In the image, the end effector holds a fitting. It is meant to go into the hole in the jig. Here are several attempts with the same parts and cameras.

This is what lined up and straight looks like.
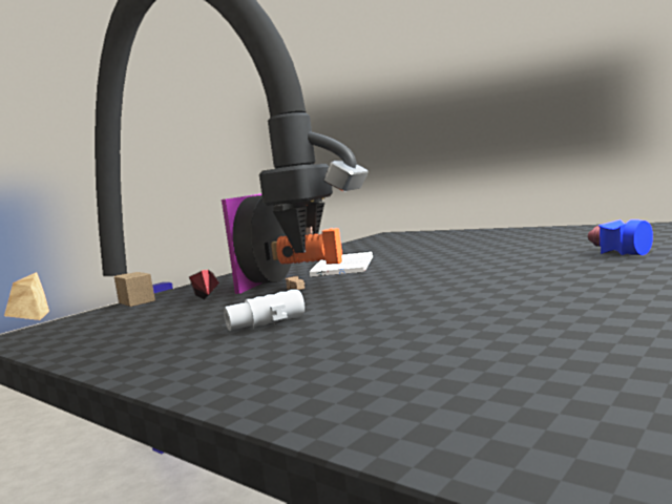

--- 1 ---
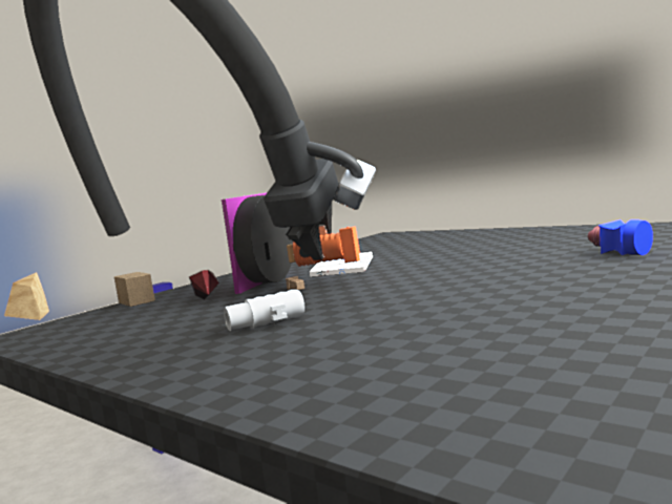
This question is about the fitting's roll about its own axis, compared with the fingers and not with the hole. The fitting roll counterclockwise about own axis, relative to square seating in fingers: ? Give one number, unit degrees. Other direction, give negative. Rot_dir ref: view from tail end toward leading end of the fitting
-30

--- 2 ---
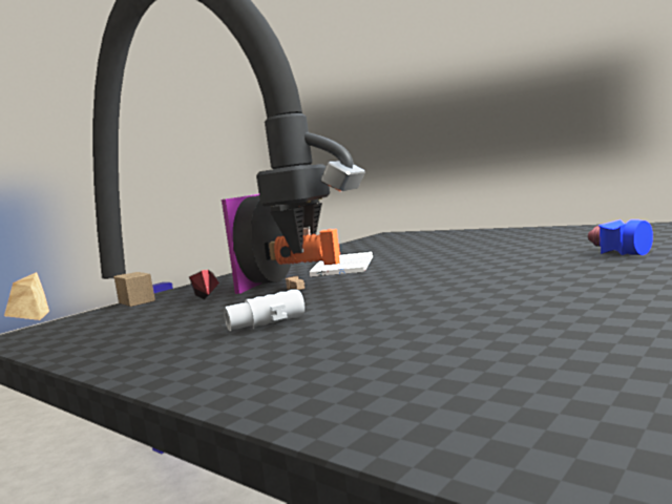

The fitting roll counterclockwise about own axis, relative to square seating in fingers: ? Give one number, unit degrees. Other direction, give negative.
0
